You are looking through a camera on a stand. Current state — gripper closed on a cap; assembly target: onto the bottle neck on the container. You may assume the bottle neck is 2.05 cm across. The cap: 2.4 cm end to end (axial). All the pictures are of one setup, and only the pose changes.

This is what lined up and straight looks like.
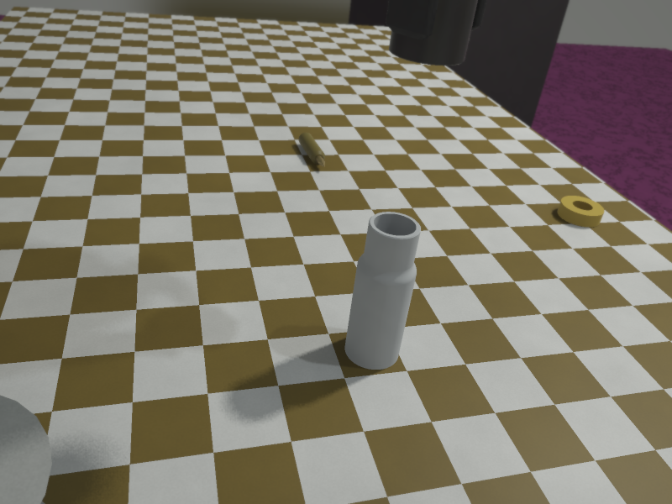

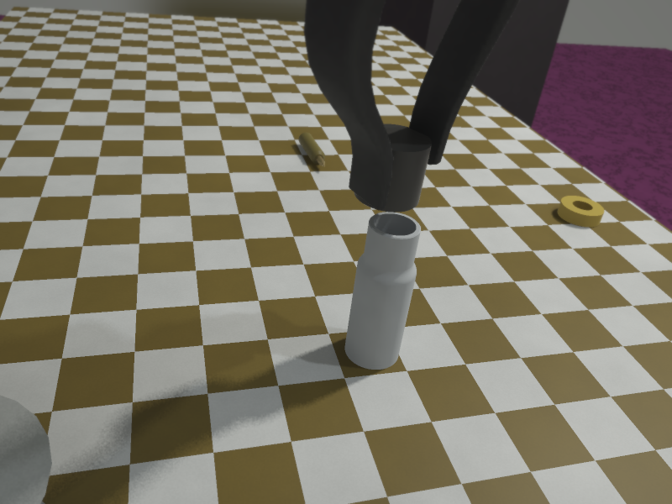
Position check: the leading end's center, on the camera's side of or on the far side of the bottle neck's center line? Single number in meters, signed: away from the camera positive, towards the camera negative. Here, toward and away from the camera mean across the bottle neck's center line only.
0.0015
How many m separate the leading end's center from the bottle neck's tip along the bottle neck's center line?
0.0107 m

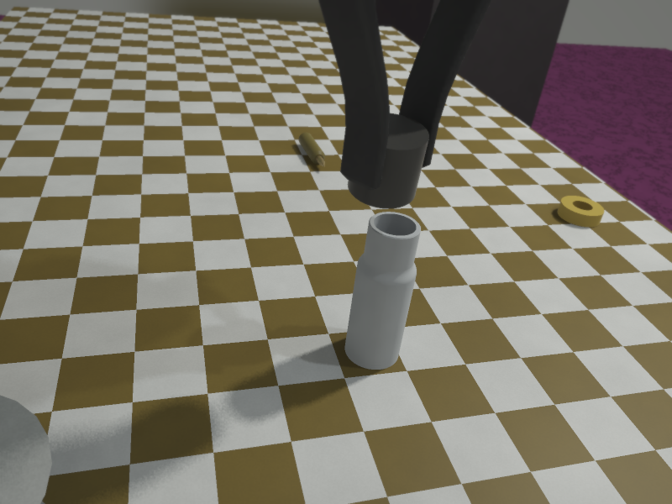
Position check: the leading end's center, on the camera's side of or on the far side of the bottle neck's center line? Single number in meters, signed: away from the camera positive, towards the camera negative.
-0.0056
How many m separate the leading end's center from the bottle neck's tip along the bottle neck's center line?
0.0169 m
